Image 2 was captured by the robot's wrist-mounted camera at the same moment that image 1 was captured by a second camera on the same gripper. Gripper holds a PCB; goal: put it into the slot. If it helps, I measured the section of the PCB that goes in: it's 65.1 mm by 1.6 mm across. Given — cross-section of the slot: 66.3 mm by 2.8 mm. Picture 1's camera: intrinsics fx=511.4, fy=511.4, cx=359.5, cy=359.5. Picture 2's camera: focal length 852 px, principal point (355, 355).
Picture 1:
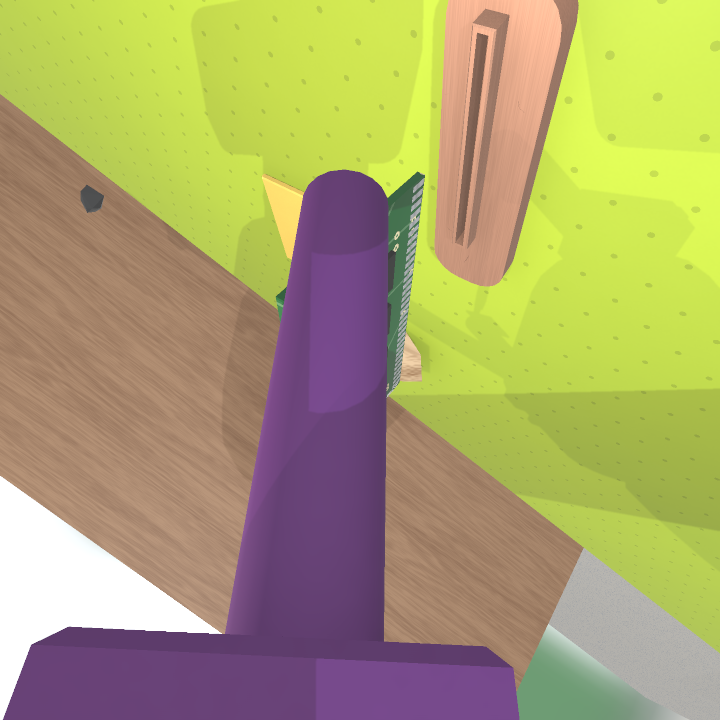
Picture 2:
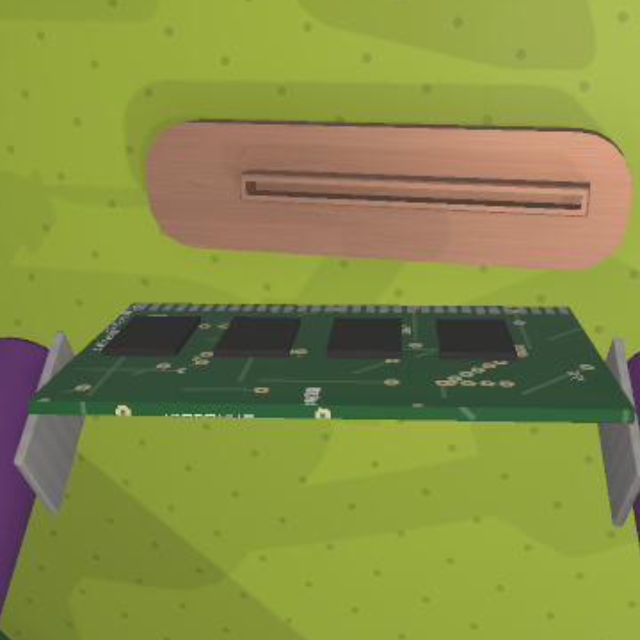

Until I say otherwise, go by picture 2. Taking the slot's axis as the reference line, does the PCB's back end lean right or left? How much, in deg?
right, 11°
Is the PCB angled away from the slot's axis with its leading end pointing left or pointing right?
left
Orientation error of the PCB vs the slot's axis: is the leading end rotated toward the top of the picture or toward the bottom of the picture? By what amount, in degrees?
down, 1°
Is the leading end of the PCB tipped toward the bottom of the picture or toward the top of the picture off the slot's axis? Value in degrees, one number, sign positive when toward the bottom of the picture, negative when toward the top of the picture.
1
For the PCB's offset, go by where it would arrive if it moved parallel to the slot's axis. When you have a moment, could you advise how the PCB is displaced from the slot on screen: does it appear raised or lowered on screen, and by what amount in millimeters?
Lowered, 9.2 mm
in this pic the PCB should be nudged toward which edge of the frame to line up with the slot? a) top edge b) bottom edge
a
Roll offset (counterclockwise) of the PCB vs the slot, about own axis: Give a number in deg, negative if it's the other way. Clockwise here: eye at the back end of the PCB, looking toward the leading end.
1
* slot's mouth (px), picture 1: (468, 161)
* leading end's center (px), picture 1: (407, 299)
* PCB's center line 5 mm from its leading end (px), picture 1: (395, 312)
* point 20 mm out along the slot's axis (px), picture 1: (429, 211)
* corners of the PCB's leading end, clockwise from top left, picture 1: (417, 176), (425, 179), (400, 379), (395, 376)
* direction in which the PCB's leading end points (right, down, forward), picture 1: [0.58, -0.65, 0.49]
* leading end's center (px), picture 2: (348, 309)
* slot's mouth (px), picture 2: (405, 195)
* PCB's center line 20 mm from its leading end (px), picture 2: (338, 354)
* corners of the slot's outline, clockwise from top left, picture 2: (245, 181), (581, 195), (580, 210), (246, 195)
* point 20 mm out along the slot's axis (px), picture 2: (384, 214)
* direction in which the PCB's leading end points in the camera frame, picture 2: [0.05, -0.34, 0.94]
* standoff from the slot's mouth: 0.0459 m
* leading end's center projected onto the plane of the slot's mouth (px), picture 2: (405, 241)
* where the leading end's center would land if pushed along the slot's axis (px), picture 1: (500, 173)
